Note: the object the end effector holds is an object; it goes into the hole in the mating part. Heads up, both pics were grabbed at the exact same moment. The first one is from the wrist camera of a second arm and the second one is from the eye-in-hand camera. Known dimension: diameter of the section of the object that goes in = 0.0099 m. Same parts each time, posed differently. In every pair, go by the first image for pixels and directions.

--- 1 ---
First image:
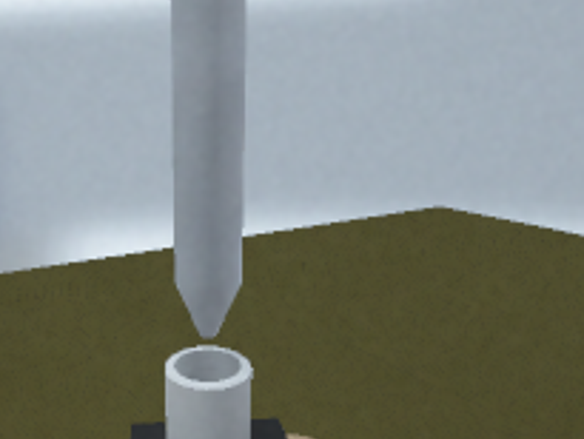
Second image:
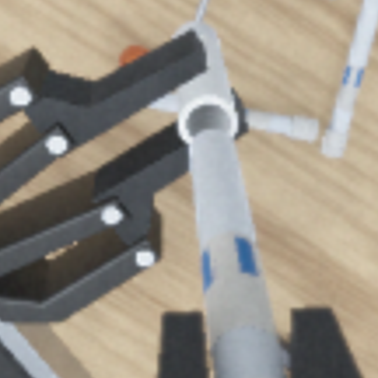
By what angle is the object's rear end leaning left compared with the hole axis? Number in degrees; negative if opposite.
0

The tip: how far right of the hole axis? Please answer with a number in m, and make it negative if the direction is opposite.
0.0001

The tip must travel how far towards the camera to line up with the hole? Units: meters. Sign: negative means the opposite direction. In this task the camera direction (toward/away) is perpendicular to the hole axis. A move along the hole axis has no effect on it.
-0.0001

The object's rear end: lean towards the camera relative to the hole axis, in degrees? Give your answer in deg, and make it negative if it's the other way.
0
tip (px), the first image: [208, 334]
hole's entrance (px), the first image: [207, 365]

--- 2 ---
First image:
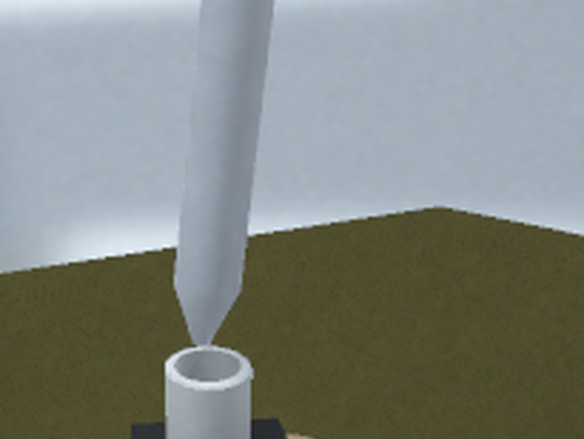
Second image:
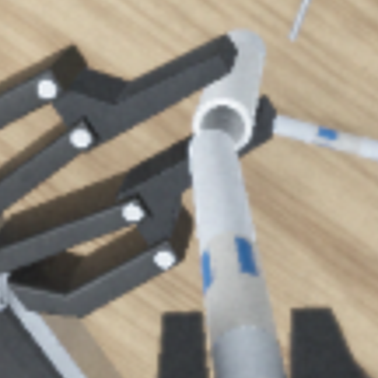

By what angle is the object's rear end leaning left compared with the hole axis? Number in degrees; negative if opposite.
-6

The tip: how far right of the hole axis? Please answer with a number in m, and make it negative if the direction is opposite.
-0.0010

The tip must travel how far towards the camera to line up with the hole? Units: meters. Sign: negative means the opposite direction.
-0.0021

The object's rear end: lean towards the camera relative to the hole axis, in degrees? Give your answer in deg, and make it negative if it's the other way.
-8
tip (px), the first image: [201, 343]
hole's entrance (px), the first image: [207, 365]

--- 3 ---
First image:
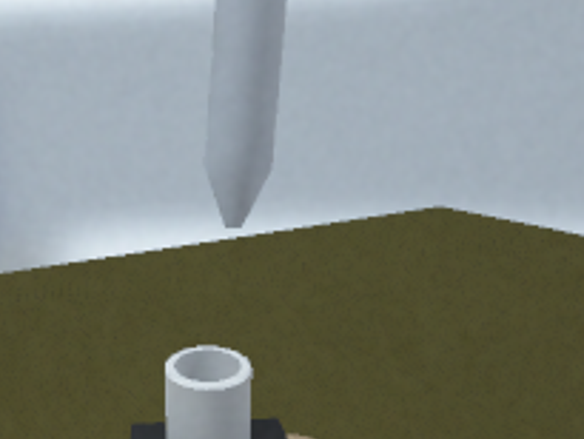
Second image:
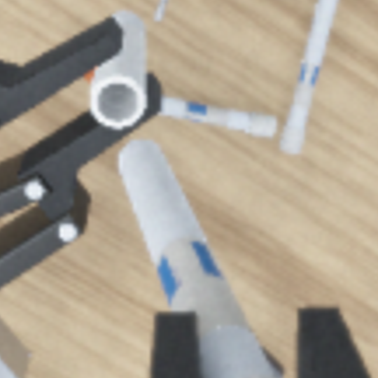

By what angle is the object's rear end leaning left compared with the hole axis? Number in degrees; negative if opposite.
-4

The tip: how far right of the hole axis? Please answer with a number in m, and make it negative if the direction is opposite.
0.0038

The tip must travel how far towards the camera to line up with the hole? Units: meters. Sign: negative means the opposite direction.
0.0029

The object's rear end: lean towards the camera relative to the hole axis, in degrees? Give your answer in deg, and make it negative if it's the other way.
-9
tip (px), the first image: [233, 227]
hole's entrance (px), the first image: [207, 365]

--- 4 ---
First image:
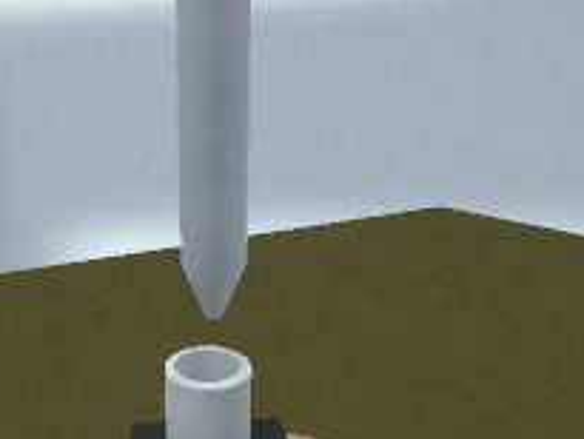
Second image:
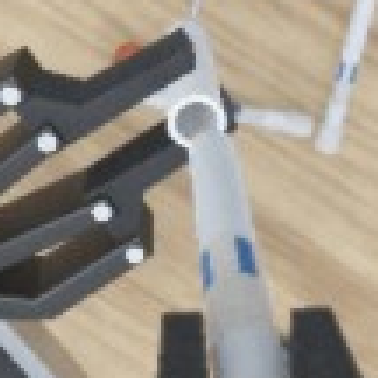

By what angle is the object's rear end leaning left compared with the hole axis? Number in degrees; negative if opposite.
0

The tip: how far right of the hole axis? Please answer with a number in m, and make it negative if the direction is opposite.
0.0010

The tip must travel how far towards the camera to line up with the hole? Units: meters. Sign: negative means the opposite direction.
0.0024

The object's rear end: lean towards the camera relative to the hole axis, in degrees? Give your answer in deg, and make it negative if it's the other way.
0
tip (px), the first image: [213, 315]
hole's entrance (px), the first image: [207, 365]

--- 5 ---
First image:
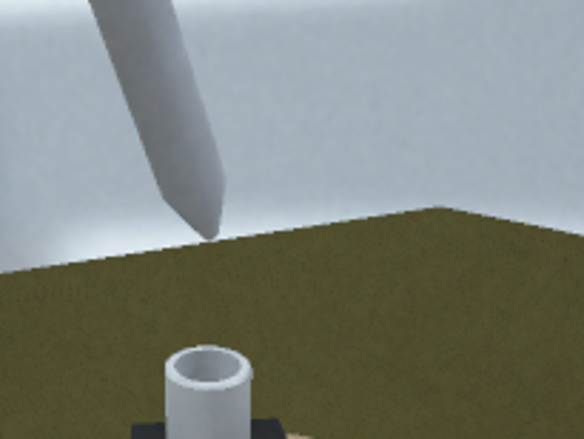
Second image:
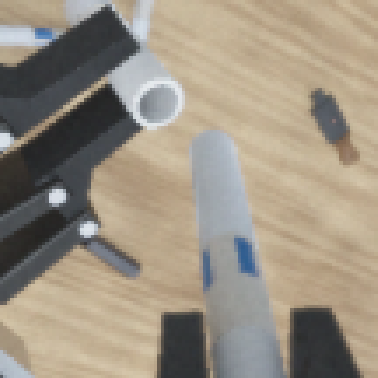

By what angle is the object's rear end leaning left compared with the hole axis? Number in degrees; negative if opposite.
16

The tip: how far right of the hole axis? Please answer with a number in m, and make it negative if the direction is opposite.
0.0006

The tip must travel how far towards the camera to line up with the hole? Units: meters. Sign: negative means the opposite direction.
0.0052

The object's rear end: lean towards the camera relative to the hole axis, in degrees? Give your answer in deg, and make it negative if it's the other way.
14
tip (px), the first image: [210, 235]
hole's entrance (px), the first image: [207, 365]

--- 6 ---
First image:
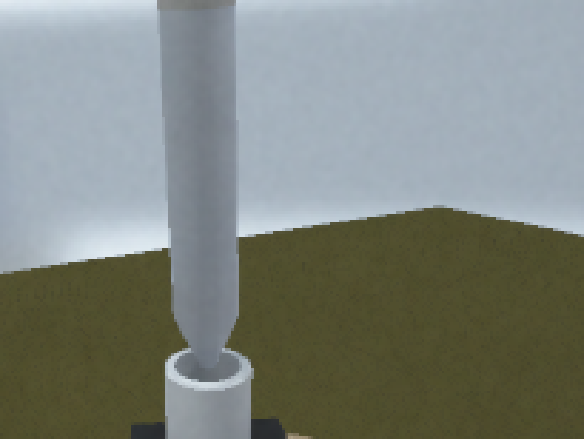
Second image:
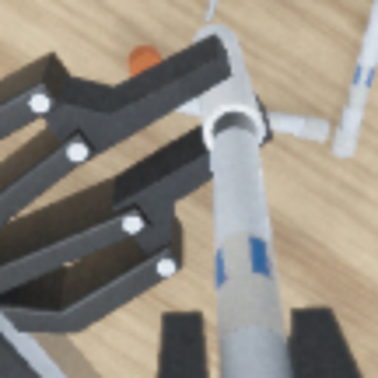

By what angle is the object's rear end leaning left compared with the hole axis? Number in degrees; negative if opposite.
1

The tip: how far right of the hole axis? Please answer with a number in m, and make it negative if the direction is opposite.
0.0000

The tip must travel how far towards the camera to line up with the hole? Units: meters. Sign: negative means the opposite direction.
-0.0001

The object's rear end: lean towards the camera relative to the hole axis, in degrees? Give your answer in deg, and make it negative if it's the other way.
3
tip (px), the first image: [207, 364]
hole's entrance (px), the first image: [207, 365]
